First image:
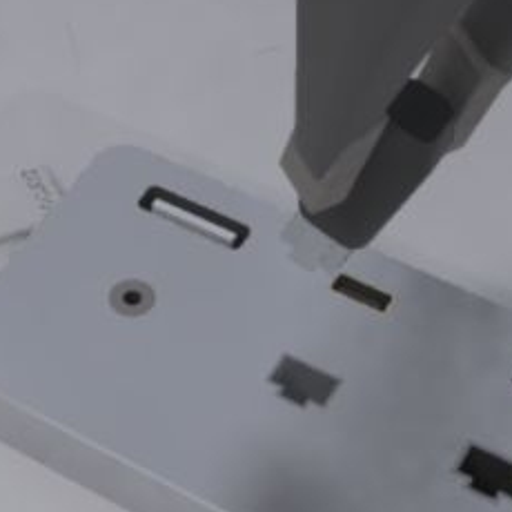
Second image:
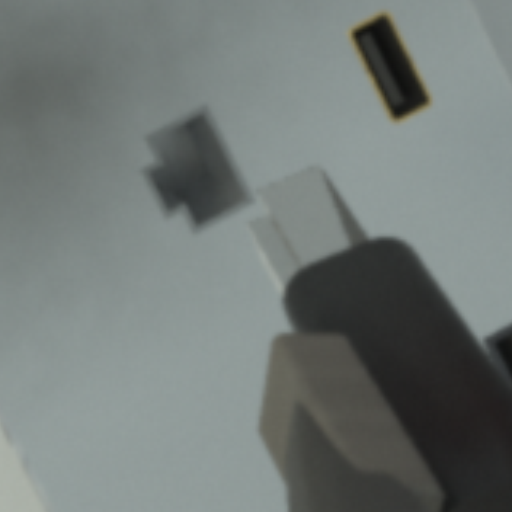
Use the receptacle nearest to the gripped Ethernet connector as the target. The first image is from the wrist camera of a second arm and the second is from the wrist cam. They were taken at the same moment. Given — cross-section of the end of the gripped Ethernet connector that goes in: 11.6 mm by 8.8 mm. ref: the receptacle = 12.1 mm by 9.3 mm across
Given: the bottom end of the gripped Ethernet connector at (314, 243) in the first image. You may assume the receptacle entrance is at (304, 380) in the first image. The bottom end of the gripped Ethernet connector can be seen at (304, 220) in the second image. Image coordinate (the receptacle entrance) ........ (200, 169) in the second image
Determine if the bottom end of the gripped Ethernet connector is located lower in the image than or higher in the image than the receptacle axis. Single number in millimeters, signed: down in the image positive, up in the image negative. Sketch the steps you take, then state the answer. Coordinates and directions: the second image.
Tip at (304, 220), receptacle at (200, 169)
Gap along the axis ≈ 40.2 mm
Pushed straight in, it lands at (187, 143)
Its miss has a component of 26.1 px up in the image
Scale that way ≈ 8.18 px/mm
Offset = 26.1 / 8.18 = 3.2 mm
Answer: -3.2

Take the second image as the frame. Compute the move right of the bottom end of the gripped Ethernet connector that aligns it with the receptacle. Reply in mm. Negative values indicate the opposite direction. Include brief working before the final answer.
Tip at (304, 220), receptacle at (200, 169)
Gap along the axis ≈ 40.2 mm
Pushed straight in, it lands at (187, 143)
Its miss has a component of 12.8 px left
Scale that way ≈ 8.14 px/mm
Offset = 12.8 / 8.14 = 1.6 mm
Answer: 1.6

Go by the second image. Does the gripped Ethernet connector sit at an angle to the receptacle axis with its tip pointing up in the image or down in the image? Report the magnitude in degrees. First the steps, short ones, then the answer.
Tip at (304, 220)
30 mm back along its center line: (420, 404)
If it were straight, that would be at (427, 300)
The difference has a component of 109.4 px down in the image
At about 11.36 px/mm, that's 109.4 / 11.36 = 9.6 mm
Its rear end leans asin(9.6 / 30) = 19° that way, so its tip points up in the image
Answer: 19 degrees up
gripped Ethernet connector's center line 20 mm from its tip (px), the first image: (354, 193)
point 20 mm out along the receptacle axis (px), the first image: (317, 321)
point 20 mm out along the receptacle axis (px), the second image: (254, 206)
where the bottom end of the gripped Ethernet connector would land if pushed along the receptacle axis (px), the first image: (288, 372)

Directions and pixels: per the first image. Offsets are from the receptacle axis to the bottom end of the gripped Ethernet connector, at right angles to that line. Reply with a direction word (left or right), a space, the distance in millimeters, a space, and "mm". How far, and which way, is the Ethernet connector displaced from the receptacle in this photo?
left 3.4 mm

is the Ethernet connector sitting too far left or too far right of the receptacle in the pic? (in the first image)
too far left

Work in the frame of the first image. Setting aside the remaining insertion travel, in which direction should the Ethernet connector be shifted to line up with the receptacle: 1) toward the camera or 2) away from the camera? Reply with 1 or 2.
1

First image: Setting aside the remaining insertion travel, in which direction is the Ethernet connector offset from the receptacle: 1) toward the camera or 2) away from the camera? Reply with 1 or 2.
2
